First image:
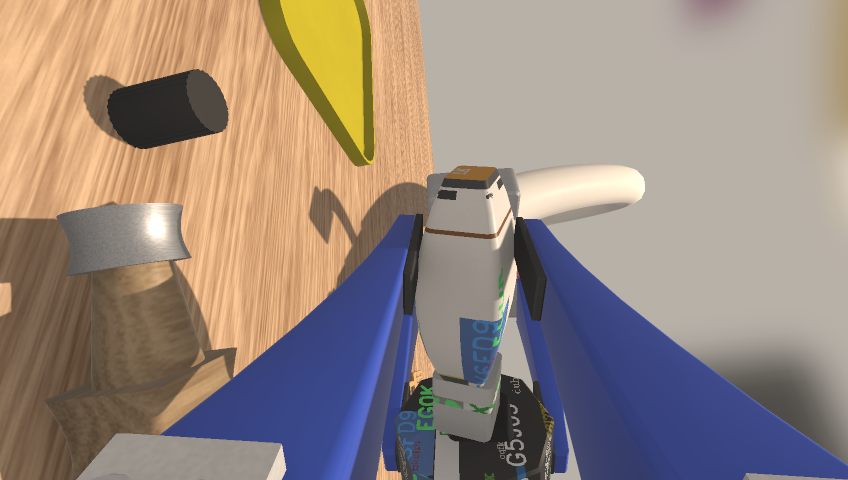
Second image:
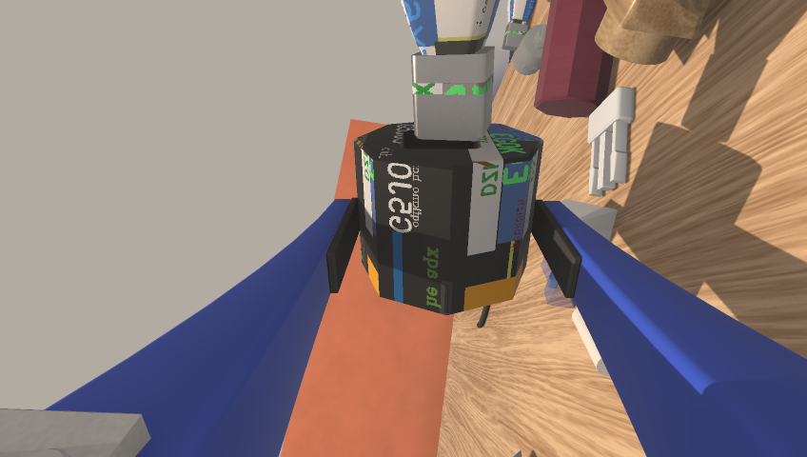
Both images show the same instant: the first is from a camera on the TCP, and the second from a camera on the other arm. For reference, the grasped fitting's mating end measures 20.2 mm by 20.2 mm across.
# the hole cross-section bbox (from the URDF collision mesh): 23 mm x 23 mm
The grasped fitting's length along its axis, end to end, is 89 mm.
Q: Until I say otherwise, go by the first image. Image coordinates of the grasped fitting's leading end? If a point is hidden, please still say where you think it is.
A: (467, 416)

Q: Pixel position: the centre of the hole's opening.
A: (479, 415)

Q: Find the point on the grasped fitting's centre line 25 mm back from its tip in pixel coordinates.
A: (468, 359)

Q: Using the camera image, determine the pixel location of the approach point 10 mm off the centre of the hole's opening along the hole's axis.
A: (478, 394)

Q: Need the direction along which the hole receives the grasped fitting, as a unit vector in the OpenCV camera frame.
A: [0.07, 0.91, 0.41]

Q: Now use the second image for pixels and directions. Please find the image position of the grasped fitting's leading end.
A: (454, 131)

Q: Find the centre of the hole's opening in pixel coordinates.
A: (439, 139)

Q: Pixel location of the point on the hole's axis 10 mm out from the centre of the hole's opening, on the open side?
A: (440, 104)

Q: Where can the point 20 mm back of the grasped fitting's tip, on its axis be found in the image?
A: (454, 60)

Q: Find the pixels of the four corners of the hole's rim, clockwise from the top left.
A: (403, 130), (474, 130), (482, 149), (399, 149)

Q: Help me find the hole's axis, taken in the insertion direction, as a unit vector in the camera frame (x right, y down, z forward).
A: [0.01, 0.90, 0.44]

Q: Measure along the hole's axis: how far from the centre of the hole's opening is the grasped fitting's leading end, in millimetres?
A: 1.9 mm

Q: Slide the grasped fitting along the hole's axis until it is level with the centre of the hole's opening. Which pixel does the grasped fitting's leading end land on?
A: (453, 137)

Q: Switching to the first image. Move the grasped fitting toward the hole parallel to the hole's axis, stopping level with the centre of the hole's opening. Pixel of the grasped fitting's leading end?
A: (467, 420)

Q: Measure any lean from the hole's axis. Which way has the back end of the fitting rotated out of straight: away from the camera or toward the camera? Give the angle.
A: Away from the camera, 3°

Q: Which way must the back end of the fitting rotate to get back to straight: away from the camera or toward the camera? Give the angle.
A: Toward the camera, 3°

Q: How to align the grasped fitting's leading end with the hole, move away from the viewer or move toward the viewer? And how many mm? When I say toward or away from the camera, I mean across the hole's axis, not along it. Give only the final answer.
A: Away, 2.4 mm

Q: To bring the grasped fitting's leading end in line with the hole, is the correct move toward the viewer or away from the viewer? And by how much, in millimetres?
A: Away, 2.4 mm

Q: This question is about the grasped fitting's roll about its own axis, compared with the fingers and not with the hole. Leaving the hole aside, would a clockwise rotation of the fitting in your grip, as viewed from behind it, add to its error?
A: Yes

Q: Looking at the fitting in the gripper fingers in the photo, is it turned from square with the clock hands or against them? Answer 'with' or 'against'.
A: with

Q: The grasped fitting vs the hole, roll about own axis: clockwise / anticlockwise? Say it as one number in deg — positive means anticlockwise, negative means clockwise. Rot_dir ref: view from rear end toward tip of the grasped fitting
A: -15

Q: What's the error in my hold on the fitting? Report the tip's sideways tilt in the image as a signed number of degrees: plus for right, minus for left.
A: -2°

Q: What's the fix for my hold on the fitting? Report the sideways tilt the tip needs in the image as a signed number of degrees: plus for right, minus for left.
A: 2°

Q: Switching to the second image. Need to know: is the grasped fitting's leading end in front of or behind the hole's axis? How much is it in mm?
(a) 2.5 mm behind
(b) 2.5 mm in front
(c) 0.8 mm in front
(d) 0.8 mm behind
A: a

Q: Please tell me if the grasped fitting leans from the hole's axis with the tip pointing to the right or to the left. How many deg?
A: Right, 2 deg

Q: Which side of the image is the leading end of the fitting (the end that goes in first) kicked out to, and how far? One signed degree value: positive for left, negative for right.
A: -2°

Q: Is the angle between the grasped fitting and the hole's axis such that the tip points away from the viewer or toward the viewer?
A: Away

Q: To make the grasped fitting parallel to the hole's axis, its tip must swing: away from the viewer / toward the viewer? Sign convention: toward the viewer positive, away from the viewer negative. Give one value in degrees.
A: 3
